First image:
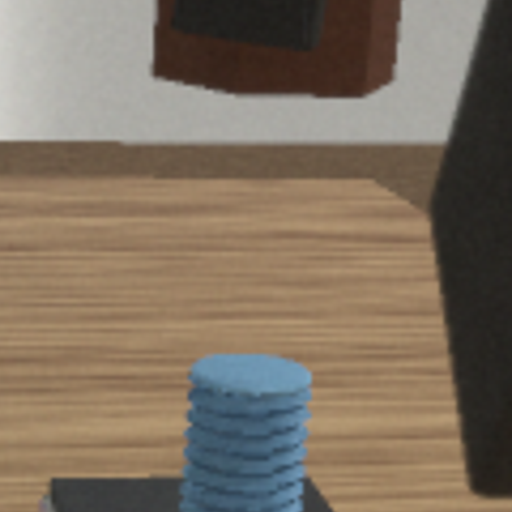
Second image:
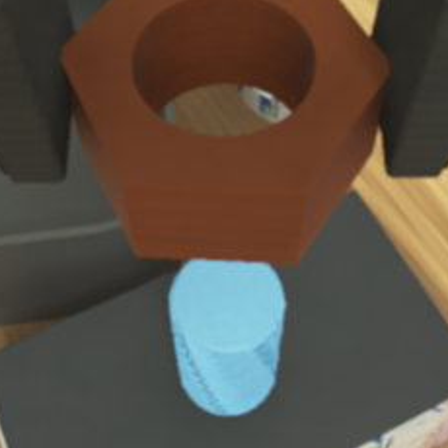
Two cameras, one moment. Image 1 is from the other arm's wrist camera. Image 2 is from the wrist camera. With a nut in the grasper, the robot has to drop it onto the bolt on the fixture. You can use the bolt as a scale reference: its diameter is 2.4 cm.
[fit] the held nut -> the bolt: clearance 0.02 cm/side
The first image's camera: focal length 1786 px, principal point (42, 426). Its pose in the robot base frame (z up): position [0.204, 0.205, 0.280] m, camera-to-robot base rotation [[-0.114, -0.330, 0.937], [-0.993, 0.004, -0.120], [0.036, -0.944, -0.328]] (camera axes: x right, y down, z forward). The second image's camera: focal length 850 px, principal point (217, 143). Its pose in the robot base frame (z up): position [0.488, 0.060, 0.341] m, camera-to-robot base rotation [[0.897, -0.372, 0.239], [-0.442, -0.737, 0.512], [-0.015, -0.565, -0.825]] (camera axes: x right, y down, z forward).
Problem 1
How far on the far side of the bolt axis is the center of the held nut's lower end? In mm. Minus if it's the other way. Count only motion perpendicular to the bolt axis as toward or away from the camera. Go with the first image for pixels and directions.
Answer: 0.0
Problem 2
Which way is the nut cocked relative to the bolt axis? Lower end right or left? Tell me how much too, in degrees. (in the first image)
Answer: 0.0°
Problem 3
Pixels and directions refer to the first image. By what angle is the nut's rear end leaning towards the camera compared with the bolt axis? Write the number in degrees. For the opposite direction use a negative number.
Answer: 0.0
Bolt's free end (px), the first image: (251, 369)
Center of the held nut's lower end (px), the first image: (273, 80)
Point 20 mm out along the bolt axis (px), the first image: (259, 266)
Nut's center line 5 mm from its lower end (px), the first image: (275, 51)
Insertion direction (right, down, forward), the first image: [-0.04, 0.94, 0.33]
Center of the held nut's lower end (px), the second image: (224, 147)
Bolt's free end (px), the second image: (227, 297)
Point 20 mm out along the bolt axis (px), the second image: (226, 252)
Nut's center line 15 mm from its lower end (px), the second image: (224, 85)
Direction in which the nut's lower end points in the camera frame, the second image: [0.01, 0.56, 0.83]
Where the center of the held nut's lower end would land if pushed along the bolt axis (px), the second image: (226, 296)
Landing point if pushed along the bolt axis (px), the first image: (251, 369)
